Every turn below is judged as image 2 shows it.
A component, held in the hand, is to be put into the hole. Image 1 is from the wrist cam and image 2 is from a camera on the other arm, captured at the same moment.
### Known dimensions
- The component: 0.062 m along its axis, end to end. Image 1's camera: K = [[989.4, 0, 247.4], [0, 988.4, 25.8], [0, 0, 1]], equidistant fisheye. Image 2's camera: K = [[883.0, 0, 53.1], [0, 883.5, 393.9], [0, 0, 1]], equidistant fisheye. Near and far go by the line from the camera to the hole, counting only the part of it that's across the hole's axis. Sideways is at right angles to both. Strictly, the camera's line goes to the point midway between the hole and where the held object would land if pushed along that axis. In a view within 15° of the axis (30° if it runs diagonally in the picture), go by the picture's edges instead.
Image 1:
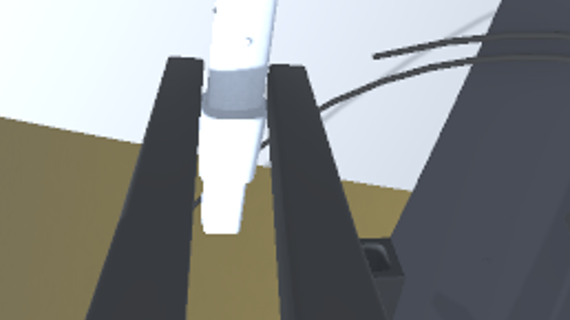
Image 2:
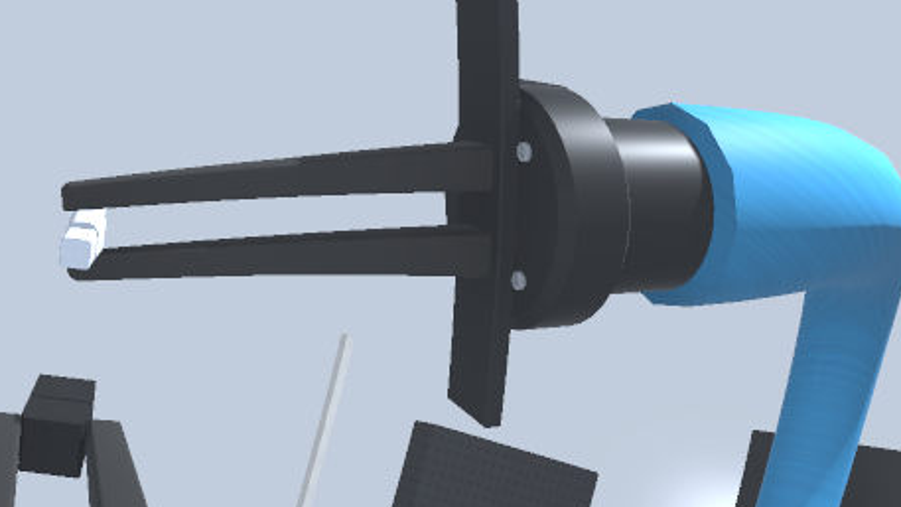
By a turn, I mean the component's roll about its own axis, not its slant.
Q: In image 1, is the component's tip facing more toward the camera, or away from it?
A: away

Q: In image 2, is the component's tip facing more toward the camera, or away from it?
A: toward

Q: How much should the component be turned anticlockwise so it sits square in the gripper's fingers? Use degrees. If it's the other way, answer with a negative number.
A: +10
